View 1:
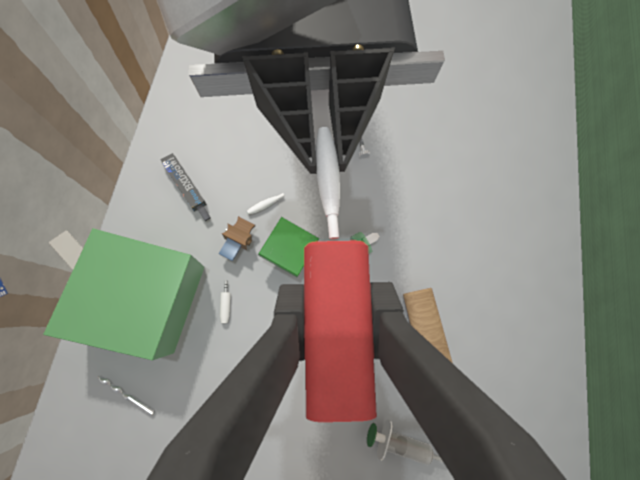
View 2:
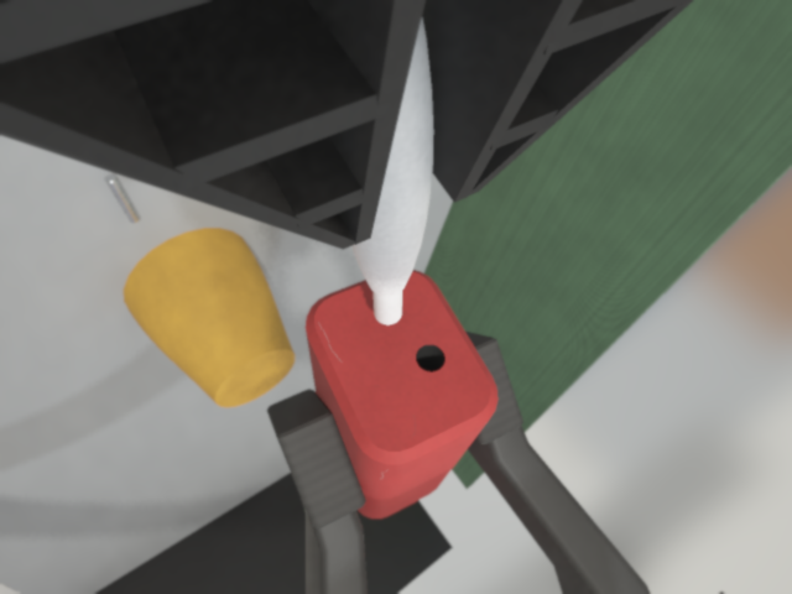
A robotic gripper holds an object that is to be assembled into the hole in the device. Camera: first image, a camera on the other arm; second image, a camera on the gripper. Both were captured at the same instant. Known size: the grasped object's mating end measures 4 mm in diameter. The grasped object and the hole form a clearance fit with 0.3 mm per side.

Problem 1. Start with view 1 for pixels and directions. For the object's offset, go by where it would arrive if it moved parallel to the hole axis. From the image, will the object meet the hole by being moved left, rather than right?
No
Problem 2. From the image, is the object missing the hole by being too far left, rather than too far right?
Yes
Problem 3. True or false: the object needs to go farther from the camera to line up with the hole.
False
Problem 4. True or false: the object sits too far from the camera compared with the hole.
True
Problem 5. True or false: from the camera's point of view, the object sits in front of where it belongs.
False
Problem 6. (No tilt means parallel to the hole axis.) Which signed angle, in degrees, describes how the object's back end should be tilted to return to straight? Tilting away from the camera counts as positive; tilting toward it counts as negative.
-2°
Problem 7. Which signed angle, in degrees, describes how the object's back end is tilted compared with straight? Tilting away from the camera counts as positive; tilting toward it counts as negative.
+2°
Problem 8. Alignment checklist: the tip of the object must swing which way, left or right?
left
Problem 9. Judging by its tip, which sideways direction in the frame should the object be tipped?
Left
